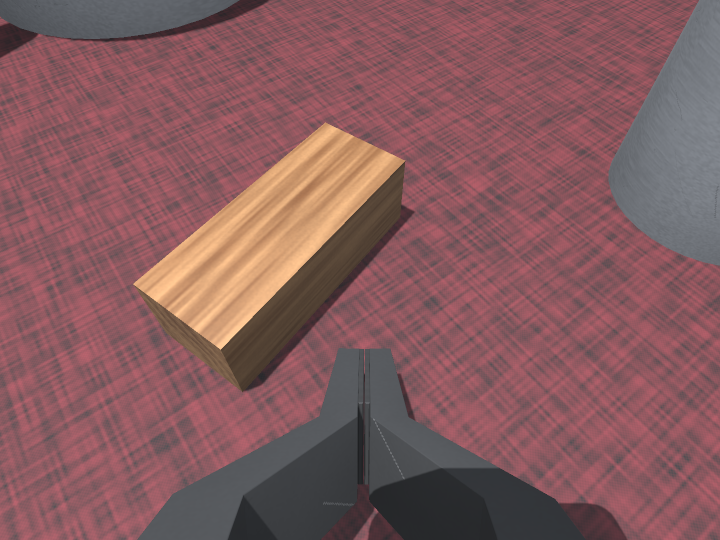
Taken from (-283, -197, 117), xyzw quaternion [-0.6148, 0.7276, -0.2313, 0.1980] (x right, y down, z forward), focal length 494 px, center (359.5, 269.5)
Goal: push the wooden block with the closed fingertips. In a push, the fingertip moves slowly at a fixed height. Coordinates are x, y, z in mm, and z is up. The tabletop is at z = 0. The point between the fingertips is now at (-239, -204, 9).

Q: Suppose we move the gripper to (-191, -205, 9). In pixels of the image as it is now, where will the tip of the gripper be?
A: (338, 227)

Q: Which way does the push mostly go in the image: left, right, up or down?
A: up

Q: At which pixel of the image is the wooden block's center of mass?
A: (287, 245)

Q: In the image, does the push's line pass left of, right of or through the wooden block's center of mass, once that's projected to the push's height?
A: Right of it

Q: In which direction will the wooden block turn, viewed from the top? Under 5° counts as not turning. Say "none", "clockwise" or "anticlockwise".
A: anticlockwise
